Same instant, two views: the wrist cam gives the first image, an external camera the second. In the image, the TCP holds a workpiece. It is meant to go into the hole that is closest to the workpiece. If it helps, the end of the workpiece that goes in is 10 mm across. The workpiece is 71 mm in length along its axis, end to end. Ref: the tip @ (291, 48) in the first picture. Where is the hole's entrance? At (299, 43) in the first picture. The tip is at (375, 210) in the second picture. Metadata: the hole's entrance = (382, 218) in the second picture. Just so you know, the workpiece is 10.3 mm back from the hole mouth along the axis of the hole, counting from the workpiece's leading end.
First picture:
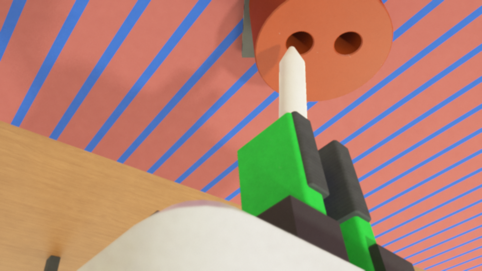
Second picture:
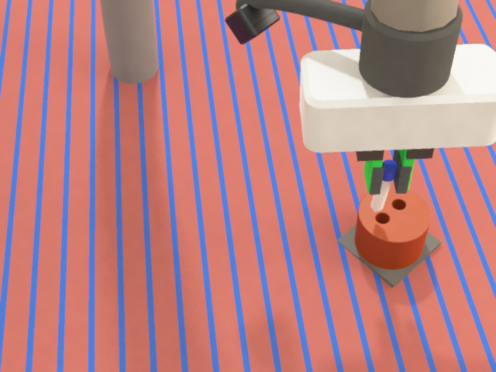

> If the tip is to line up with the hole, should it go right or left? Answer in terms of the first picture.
right
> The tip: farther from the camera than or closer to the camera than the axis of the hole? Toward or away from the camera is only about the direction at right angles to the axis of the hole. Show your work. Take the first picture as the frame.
The first picture: tip at (291, 48), hole at (299, 43)
The second picture: tip at (375, 210), hole at (382, 218)
Let g be the gap along the axis, d the offset away from the first picture's camera, and s the offset to the right in the first picture
s ≈ -3.6 mm
In the first picture it looks 1.0 mm out along the axis: 0.58 g + 0.81 d + 0.01 s = 1.0
In the second picture it looks 4.8 mm out along the axis: 0.62 g - 0.19 d + 0.76 s = 4.8
Solving: g = 10.3 mm, d = -6.1 mm
=> closer
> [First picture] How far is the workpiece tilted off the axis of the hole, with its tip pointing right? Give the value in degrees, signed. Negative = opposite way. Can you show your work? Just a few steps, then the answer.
Tip at (291, 48)
30 mm back along its center line: (292, 106)
If it were straight, that would be at (302, 97)
The difference has a component of 12.1 px left
At about 2.8 px/mm, that's 12.1 / 2.8 = 4.3 mm
Its rear end leans asin(4.3 / 30) = 8° that way, so its tip points right
=> 8
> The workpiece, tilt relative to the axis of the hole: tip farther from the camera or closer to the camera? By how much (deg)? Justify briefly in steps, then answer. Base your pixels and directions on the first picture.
Tip at (291, 48)
30 mm back along its center line: (292, 106)
If it were straight, that would be at (302, 97)
The difference has a component of 6.9 px farther from the camera
At about 2.03 px/mm, that's 6.9 / 2.03 = 3.4 mm
Its rear end leans asin(3.4 / 30) = 7° that way, so its tip points closer to the camera
=> 7° closer
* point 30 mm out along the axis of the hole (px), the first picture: (311, 88)
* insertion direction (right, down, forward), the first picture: [-0.05, -0.72, 0.69]
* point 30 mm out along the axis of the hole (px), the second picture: (386, 195)
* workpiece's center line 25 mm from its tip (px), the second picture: (380, 196)
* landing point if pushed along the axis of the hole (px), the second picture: (374, 218)
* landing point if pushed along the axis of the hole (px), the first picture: (288, 34)
